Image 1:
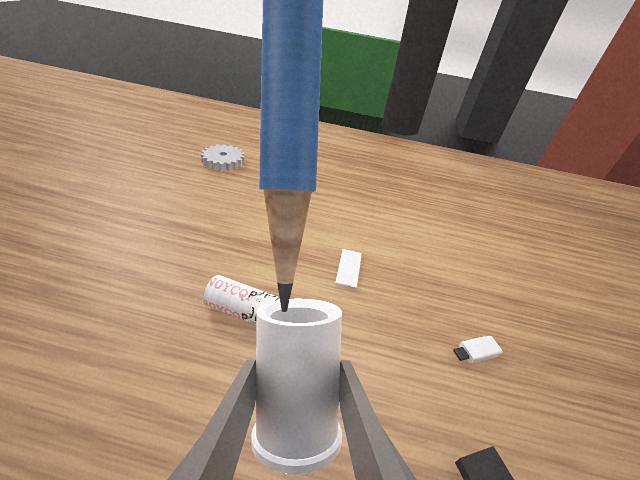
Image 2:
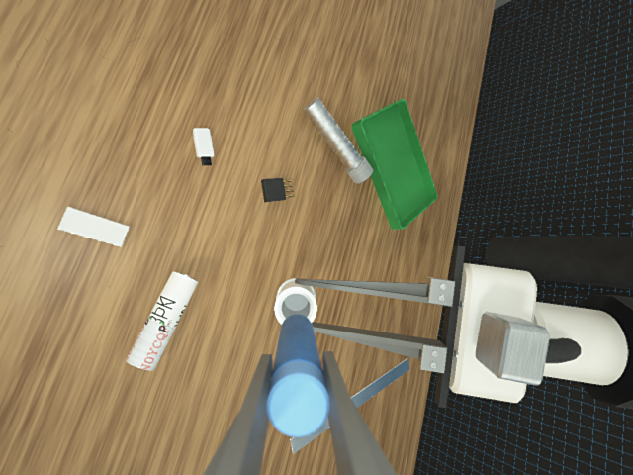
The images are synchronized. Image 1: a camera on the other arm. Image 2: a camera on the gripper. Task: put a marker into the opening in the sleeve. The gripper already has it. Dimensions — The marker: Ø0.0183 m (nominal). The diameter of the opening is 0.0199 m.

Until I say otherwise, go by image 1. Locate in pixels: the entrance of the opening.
[299, 310]
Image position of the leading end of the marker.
[284, 311]
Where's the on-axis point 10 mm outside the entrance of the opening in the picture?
[300, 281]
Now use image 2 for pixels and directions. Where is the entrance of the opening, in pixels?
[295, 308]
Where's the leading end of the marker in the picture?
[296, 316]
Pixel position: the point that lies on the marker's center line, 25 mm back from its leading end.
[296, 324]
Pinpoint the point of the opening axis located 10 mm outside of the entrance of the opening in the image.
[295, 311]
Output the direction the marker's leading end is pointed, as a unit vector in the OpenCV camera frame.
[-0.06, 0.04, 1.00]
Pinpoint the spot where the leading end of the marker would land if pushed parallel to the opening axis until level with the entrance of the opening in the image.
[296, 315]
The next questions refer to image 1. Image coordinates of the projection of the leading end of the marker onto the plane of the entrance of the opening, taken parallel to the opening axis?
[284, 311]
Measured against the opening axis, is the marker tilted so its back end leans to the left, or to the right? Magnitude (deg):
1° right
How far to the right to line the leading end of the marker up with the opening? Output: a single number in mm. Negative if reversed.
5.1
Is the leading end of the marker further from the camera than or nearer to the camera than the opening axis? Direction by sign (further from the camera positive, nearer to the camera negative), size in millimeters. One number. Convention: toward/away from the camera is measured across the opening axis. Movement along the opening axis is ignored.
-0.9
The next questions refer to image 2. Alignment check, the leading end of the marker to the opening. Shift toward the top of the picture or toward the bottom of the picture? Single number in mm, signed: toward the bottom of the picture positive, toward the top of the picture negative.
-5.2
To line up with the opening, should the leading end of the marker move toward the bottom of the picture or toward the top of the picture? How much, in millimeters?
5.2 mm up
